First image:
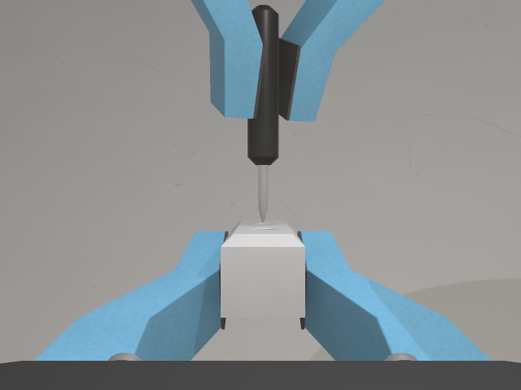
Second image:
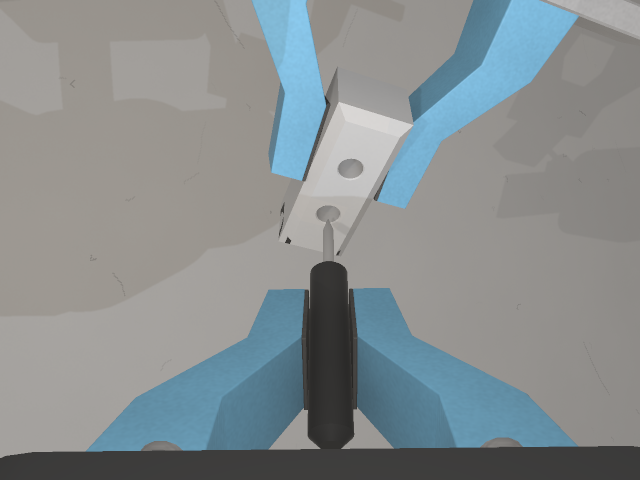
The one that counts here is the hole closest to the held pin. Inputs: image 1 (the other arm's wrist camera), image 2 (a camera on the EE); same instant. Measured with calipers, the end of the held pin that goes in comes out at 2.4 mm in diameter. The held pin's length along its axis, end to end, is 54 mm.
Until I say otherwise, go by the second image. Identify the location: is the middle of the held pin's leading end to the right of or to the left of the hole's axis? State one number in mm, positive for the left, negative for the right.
0
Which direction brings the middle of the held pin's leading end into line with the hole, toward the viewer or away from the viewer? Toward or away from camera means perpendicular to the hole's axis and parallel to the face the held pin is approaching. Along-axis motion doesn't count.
toward
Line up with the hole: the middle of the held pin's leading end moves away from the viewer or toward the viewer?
toward
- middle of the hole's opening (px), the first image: [264, 223]
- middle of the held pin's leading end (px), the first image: [263, 222]
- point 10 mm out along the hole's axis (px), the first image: [264, 183]
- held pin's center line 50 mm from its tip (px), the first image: [263, 24]
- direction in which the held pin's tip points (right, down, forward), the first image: [0.00, 1.00, 0.02]
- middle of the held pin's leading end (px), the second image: [328, 219]
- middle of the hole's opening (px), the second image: [328, 214]
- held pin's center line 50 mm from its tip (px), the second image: [330, 422]
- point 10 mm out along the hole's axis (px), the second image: [328, 246]
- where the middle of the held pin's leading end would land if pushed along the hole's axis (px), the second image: [328, 219]
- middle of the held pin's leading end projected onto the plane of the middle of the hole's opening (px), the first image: [263, 223]
